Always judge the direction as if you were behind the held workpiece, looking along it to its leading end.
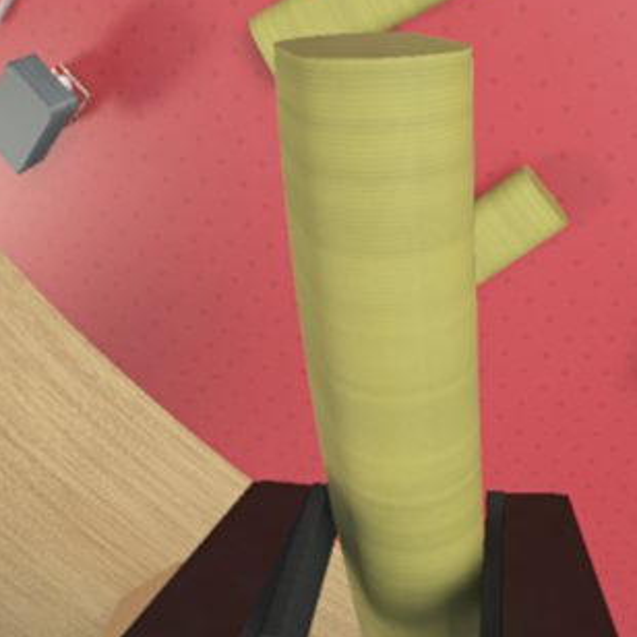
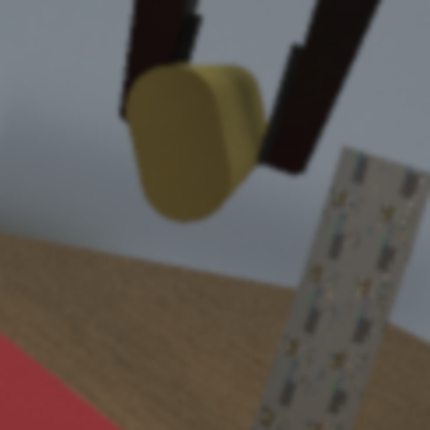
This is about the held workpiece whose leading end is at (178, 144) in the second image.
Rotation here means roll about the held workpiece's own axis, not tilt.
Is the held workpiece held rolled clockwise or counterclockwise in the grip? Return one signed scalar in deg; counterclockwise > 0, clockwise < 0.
-28
